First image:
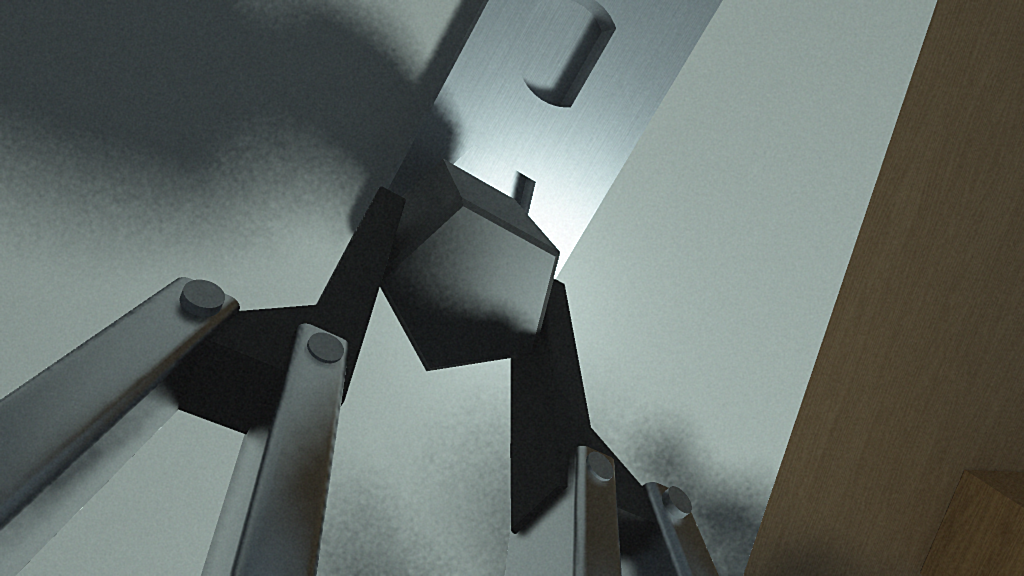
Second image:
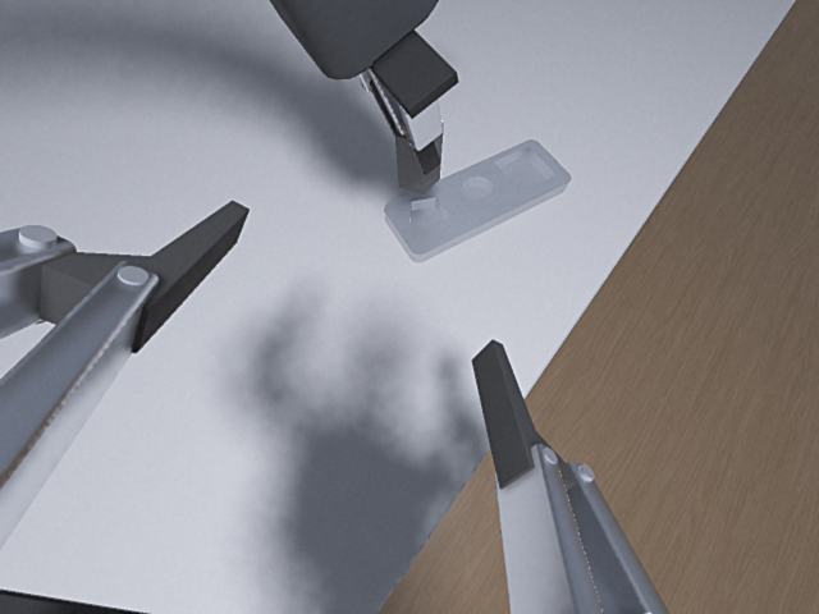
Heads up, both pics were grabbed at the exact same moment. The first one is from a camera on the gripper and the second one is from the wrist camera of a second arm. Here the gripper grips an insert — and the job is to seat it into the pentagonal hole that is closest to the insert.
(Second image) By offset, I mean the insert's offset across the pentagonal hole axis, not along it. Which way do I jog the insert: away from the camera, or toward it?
toward
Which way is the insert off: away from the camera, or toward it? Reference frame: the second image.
away
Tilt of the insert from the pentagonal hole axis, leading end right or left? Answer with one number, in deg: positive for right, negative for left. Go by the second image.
+3
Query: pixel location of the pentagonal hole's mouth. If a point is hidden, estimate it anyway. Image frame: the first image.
(480, 208)
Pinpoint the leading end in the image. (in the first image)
(451, 226)
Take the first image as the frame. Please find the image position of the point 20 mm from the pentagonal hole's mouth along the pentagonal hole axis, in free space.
(492, 221)
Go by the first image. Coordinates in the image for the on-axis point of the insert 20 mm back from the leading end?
(458, 248)
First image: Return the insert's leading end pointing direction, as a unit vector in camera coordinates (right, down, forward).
[-0.17, -0.33, 0.93]
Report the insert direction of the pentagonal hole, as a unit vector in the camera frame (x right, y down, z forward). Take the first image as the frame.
[-0.21, -0.31, 0.93]
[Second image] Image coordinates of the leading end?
(417, 179)
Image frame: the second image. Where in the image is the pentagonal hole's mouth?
(428, 213)
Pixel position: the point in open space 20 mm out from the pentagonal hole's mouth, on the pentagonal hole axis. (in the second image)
(429, 197)
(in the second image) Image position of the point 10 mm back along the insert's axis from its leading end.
(417, 169)
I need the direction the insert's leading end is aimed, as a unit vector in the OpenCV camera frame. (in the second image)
[0.03, 0.39, 0.92]
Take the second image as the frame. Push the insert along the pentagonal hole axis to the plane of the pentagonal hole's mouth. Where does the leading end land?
(416, 206)
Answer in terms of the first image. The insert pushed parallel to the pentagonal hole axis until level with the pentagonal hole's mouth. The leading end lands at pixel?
(438, 204)
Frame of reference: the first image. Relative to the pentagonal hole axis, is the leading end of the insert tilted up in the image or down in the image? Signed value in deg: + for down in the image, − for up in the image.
-1
